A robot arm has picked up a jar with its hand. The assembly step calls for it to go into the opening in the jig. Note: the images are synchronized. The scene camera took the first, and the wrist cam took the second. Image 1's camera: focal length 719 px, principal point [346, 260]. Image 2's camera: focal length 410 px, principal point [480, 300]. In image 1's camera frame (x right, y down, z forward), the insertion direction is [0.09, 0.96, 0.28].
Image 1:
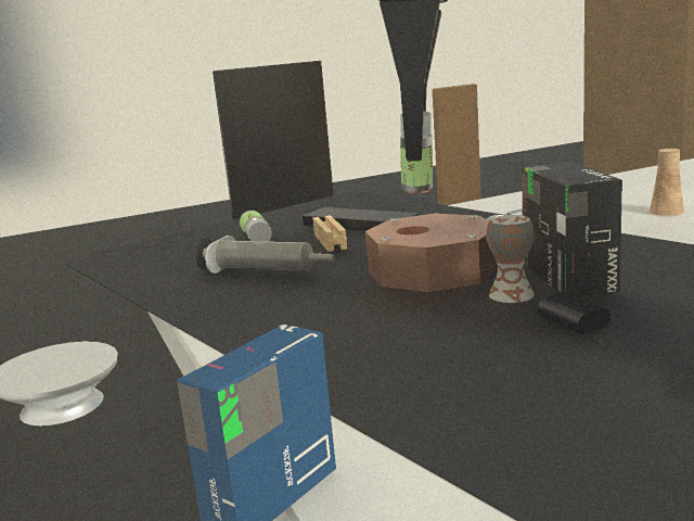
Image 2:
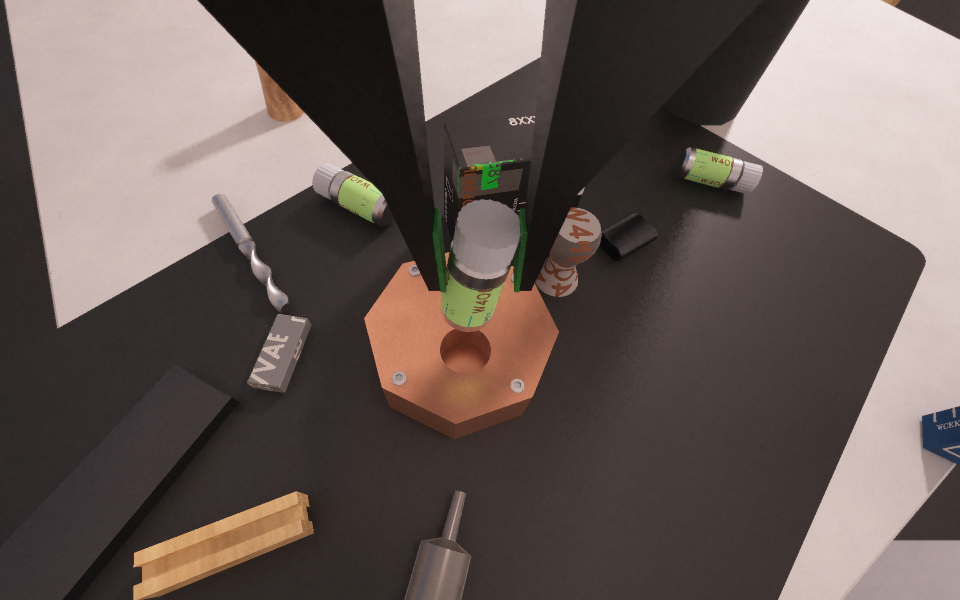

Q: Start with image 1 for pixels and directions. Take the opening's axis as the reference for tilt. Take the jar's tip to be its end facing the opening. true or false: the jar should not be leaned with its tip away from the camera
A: true
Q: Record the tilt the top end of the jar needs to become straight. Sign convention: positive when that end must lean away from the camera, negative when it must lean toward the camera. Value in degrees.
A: 6°
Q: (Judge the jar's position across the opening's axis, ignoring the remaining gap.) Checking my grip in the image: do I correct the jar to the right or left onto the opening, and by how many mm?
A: Left, 4.7 mm
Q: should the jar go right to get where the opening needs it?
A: no
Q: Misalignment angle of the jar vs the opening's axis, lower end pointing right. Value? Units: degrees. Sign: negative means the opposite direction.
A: -2
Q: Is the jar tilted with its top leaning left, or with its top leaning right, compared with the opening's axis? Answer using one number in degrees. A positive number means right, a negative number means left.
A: 2
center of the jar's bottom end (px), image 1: [417, 189]
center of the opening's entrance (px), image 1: [412, 230]
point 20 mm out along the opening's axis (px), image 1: [411, 201]
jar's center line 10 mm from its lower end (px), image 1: [416, 175]
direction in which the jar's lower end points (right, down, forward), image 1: [0.06, 0.92, 0.38]
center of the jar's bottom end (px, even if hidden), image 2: [465, 311]
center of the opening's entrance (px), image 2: [465, 349]
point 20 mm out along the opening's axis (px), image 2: [467, 330]
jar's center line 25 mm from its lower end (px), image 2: [476, 274]
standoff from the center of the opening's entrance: 27.7 mm
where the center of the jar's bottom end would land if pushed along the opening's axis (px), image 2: [463, 340]
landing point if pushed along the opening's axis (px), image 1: [419, 229]
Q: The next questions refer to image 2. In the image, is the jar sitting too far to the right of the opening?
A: No
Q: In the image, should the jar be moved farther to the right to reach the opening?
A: Yes
